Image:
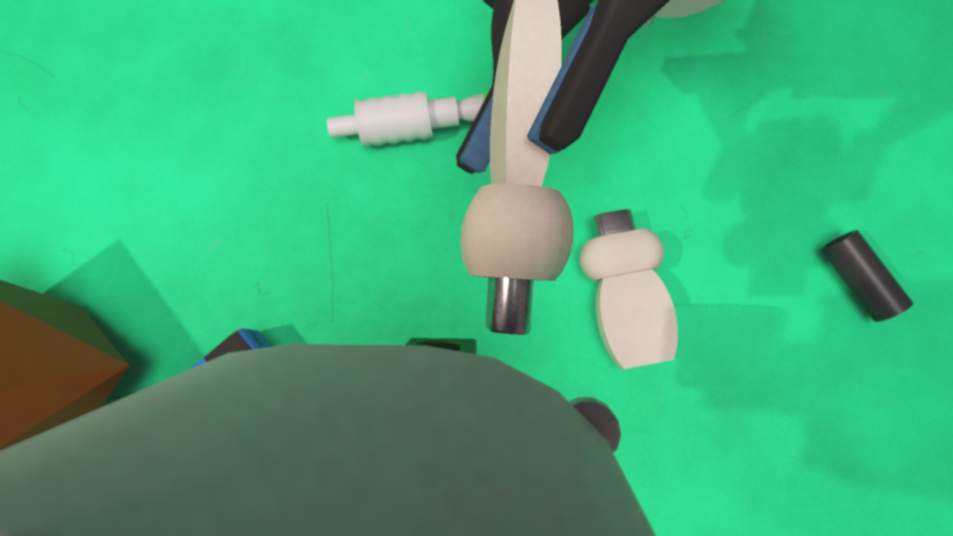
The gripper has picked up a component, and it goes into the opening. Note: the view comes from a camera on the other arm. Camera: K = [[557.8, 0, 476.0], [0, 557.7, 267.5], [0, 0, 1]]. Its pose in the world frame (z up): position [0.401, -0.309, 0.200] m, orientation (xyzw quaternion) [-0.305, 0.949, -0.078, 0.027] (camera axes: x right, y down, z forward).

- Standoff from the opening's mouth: 3.1 mm
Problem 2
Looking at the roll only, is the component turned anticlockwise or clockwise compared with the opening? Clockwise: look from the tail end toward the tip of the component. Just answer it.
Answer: Anticlockwise
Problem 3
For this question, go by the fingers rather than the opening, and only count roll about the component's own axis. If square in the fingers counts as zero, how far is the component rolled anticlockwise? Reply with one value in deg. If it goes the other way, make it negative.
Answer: -18
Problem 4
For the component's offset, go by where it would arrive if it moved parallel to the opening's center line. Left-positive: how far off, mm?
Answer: -11.5 mm
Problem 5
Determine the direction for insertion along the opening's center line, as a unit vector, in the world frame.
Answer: [-0.56, 0.80, -0.22]
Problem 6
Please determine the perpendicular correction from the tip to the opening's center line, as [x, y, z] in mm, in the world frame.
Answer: [9.4, 6.7, 0.3]
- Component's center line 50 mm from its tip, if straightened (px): (510, 21)
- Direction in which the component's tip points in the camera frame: [-0.06, 1.00, -0.02]
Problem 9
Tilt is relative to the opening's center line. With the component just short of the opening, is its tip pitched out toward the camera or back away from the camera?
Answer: Out toward the camera
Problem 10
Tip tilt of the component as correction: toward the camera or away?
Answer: As correction, the tip should be tilted 4° away from the camera.
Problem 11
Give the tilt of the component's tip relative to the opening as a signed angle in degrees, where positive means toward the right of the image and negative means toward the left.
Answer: -3°
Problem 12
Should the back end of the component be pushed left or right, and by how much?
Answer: Left, 3°
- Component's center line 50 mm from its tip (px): (525, 31)
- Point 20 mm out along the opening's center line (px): (437, 227)
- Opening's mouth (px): (437, 348)
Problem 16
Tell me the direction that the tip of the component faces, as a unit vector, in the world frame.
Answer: [-0.52, 0.84, -0.14]
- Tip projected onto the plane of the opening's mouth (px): (506, 348)
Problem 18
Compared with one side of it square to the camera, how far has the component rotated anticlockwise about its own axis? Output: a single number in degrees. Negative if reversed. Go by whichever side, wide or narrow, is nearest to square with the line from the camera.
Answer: +8
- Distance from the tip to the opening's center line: 11.5 mm
